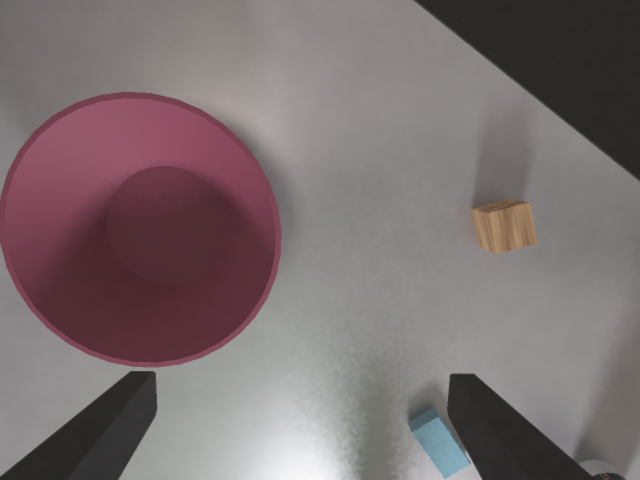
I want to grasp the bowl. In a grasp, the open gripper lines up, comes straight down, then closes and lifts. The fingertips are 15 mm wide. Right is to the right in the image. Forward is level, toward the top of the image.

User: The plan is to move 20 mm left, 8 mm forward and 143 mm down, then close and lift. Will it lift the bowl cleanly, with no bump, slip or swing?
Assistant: No.

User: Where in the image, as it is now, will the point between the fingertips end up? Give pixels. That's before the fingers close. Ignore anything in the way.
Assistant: (274, 262)
